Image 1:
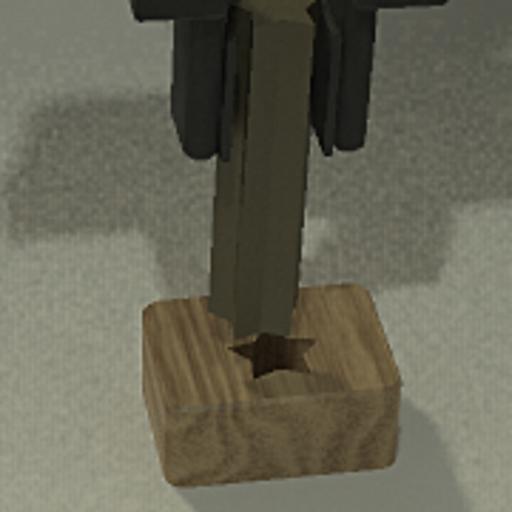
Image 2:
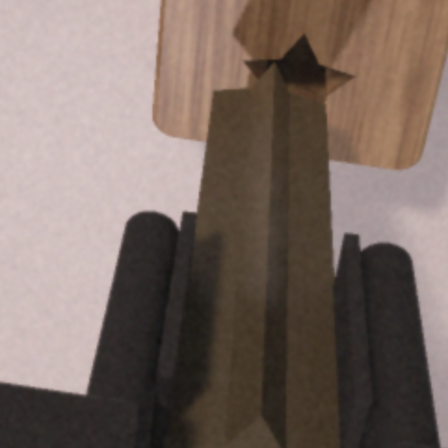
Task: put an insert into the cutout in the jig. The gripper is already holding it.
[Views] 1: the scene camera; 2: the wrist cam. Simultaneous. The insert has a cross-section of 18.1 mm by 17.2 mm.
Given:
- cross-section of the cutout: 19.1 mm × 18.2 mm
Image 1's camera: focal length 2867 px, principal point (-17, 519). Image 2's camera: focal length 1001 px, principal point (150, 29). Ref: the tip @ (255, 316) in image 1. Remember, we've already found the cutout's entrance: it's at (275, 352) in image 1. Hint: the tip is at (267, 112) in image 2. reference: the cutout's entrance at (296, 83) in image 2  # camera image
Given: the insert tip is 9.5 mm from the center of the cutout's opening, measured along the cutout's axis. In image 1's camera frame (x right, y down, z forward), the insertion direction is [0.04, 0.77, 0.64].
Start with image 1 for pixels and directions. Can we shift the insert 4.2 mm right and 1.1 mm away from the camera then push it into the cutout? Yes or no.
Yes. It's already straight, so go ahead.
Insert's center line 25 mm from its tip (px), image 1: (262, 209)
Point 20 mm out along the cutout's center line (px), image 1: (278, 270)
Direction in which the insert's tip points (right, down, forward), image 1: [0.00, 0.78, 0.62]
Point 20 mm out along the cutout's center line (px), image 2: (291, 153)
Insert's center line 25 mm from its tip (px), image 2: (262, 209)
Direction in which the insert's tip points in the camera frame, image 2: [0.13, -0.47, 0.87]
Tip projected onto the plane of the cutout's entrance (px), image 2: (270, 81)
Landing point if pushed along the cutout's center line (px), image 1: (254, 355)
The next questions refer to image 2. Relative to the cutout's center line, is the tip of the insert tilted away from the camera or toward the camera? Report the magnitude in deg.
1° away
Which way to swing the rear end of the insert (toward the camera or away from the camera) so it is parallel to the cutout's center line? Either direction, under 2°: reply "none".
none
